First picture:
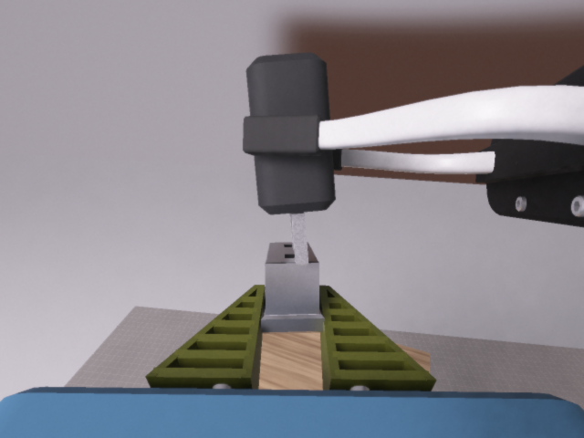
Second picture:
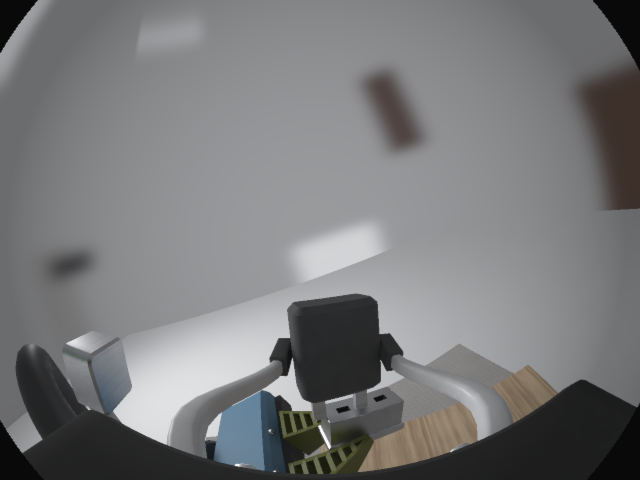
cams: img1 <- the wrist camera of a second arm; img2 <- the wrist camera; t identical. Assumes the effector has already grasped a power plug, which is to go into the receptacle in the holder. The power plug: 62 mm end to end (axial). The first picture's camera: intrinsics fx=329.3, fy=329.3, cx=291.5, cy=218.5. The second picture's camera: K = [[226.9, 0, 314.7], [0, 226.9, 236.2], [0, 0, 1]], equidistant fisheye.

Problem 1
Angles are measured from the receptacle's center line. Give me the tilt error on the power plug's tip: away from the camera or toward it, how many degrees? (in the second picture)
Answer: Toward the camera, 3°

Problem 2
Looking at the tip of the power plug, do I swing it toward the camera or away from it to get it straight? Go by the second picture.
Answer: Away

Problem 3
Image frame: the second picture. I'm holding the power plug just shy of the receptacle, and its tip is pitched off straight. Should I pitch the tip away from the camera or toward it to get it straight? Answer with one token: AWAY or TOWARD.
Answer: AWAY

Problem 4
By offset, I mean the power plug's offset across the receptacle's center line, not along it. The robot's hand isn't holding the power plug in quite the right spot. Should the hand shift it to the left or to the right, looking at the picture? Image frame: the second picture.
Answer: It should shift it to the right.

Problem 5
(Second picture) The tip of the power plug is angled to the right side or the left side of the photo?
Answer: It is angled to the right side.

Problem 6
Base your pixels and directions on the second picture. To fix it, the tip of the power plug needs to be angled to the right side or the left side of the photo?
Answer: It needs to be angled to the left side.

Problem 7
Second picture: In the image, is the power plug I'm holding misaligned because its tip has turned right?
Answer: Yes

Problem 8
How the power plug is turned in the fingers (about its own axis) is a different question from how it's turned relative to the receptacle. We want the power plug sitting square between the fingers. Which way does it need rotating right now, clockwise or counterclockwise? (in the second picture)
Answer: It needs rotating clockwise, by 17°.

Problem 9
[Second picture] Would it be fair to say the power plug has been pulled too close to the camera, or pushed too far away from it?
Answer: pulled
